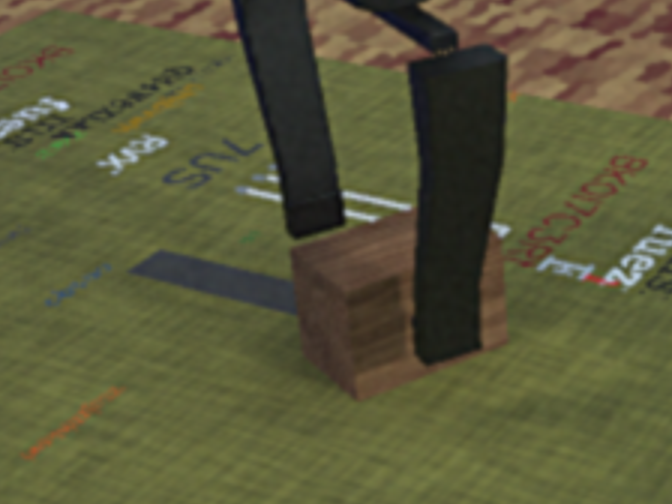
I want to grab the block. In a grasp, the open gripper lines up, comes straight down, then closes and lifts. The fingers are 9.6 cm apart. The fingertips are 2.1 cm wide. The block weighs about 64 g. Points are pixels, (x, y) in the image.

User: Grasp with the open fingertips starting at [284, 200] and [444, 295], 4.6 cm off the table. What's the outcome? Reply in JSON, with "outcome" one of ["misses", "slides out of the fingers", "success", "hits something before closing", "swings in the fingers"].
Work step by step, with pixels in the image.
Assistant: Way in: clear.
Between the pads: nothing. They close 0.2 cm short of it.
Answer: {"outcome": "misses"}
